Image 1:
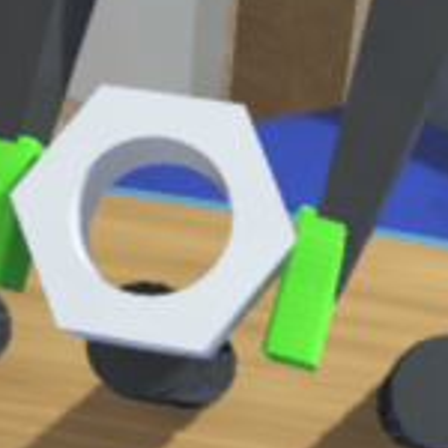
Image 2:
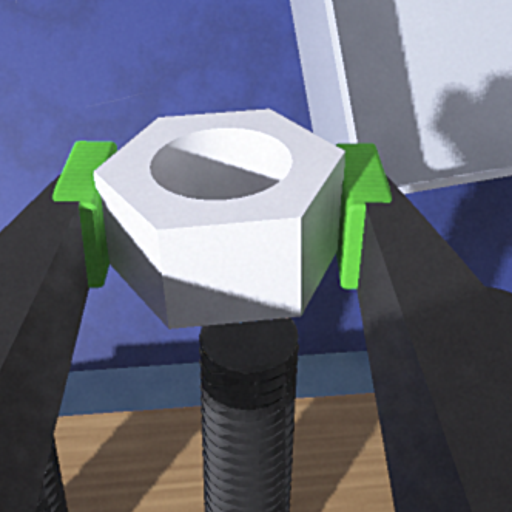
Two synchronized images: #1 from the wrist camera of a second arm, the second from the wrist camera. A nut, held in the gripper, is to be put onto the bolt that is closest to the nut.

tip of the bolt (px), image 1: (142, 340)
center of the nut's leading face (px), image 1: (163, 236)
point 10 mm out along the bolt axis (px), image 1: (132, 335)
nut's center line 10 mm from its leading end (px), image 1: (156, 224)
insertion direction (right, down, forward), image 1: [0.19, -0.03, 0.98]
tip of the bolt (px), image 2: (249, 331)
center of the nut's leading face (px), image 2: (226, 254)
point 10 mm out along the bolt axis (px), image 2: (249, 291)
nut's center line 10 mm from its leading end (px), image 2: (223, 201)
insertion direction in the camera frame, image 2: [-0.01, 0.87, 0.48]
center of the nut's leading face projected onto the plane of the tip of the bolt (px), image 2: (227, 386)
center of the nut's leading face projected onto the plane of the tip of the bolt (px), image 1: (187, 263)
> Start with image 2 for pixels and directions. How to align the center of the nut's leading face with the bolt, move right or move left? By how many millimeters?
3.9 mm right
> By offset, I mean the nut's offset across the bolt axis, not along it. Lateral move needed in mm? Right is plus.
3.9 mm
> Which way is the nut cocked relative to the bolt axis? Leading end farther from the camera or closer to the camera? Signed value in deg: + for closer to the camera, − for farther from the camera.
-1
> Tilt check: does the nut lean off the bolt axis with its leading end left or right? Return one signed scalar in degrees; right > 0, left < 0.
3
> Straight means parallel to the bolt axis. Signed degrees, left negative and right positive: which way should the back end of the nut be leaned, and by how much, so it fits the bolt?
+3°
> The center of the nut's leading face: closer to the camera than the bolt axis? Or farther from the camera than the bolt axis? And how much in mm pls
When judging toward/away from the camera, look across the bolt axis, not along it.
13.9 mm closer
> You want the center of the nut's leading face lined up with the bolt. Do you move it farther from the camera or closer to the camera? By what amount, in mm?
13.9 mm farther
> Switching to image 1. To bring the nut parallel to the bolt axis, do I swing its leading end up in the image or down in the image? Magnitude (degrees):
0°
